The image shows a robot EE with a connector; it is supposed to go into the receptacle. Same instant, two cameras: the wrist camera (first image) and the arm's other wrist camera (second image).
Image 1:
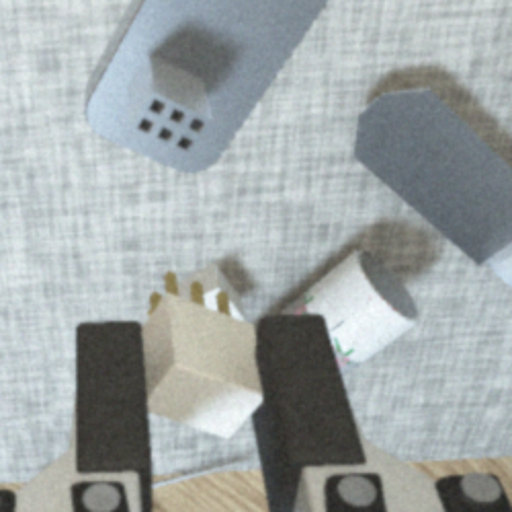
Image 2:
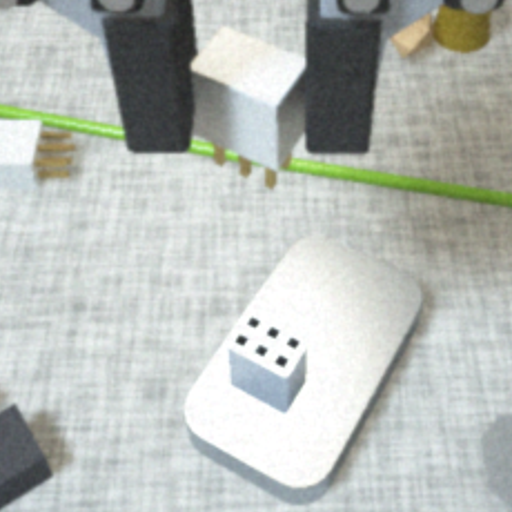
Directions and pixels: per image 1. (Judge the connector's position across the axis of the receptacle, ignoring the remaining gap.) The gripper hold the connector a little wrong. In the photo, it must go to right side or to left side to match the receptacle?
Right side
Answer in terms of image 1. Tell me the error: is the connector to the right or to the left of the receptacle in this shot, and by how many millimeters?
To the left, 1.8 millimeters
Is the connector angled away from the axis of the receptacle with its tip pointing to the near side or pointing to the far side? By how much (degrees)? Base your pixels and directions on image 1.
1 degree to the near side
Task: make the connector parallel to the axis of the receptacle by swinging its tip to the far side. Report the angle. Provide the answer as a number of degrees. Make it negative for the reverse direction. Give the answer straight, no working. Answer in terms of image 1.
+1
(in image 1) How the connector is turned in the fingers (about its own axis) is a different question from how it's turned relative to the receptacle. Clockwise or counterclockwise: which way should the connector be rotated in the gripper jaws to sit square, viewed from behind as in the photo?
Counterclockwise
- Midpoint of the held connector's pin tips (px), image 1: [188, 295]
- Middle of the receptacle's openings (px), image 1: [171, 125]
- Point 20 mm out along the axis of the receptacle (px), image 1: [179, 174]
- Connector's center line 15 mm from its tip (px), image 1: [196, 356]
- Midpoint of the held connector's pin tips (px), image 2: [252, 163]
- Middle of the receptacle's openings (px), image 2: [267, 341]
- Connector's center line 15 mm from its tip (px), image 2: [250, 106]
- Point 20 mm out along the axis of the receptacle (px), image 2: [266, 292]
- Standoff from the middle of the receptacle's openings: 59.8 mm
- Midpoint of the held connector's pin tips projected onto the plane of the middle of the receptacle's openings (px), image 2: [258, 336]
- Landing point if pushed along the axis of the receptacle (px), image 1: [162, 121]
